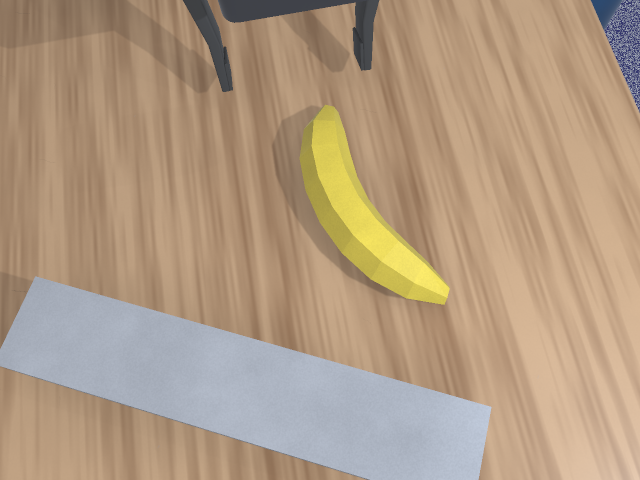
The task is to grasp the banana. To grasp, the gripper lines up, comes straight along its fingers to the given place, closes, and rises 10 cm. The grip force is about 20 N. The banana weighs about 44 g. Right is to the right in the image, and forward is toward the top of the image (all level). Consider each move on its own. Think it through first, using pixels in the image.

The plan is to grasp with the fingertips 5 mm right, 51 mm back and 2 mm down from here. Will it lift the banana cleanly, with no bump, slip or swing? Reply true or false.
Open fingertips: [238, 166] and [369, 145]
Their height above the table: 10 mm
Way in: clear.
The fingers overlap it by 14 mm from their tips.
Width at the pads: 25 mm
Once gripped, the pads press on it about 25° from head-on.
Weight: about 44 g
Center of mass: [353, 206]
The pads can hold that.
Answer: true

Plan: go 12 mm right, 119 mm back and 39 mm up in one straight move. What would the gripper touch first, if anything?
Path of the gripper's tip: [295, 71] to [314, 252]
Height above the table: 12 mm to 51 mm
Nothing is in the way.
Answer: Nothing

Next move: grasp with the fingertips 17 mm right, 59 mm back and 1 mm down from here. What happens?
Open fingertips: [260, 178] and [393, 156]
Their height above the table: 12 mm
Way in: clear.
The fingers overlap it by 15 mm from their tips.
Width at the pads: 26 mm
Once gripped, the pads press on it head-on.
Weight: about 44 g
Center of mass: [353, 206]
The pads can hold that.
Answer: It's held firmly, and lifts cleanly.

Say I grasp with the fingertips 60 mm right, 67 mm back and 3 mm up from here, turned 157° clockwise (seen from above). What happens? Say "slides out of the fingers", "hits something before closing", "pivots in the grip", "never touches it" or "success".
Open fingertips: [356, 211] and [468, 144]
Their height above the table: 16 mm
Way in: a finger hits the banana at [365, 235].
Answer: hits something before closing

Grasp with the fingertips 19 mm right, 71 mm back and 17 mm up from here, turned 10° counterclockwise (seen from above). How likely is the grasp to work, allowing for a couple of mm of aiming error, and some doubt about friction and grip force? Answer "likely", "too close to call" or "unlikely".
Open fingertips: [261, 195] and [397, 150]
Their height above the table: 30 mm
Way in: clear.
Between the pads: nothing. They close 2 mm short of it.
Answer: unlikely
